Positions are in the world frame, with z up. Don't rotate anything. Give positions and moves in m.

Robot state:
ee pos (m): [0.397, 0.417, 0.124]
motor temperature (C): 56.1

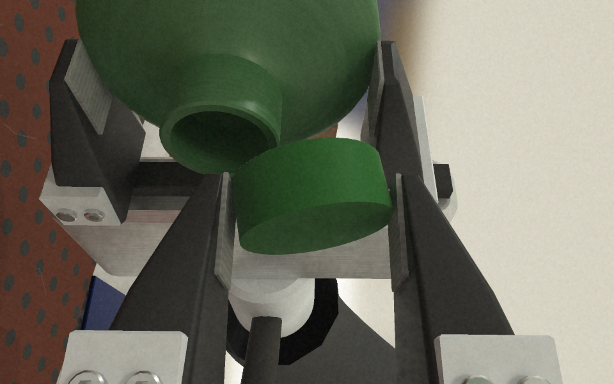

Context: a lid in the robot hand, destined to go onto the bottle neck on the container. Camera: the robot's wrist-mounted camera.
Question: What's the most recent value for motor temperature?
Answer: 56.1 C
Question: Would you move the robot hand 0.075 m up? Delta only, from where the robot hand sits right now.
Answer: [0.000, 0.000, 0.075]
